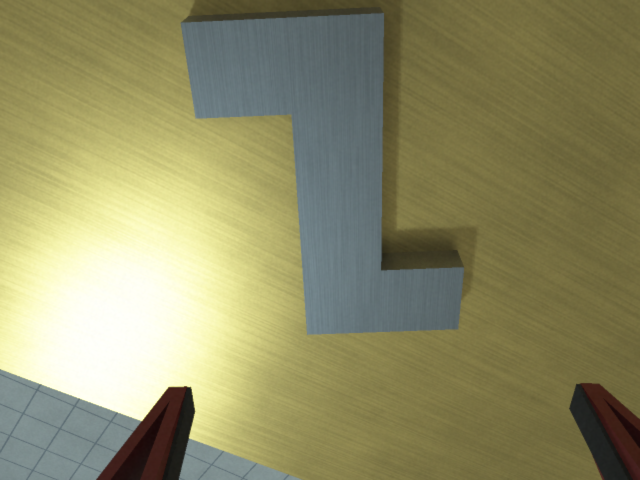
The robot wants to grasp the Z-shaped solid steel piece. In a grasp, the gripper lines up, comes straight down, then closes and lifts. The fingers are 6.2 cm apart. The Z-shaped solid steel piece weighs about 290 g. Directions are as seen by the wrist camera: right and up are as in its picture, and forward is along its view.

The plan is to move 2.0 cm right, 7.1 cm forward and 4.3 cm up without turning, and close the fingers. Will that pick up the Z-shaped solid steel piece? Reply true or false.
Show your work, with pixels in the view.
Open fingertips: (317, 181) and (533, 179)
Their height above the table: 0.7 cm
Way in: a finger hits the Z-shaped solid steel piece at (315, 194).
Answer: false

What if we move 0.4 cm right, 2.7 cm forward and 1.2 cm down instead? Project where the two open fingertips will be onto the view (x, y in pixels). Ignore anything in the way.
(241, 418) and (535, 415)

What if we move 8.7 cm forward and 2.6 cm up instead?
(254, 238) and (451, 237)

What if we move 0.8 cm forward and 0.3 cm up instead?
(203, 370) and (553, 367)

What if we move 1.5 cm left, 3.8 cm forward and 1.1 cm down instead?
(164, 402) and (435, 400)

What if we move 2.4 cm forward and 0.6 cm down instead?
(219, 396) and (520, 394)
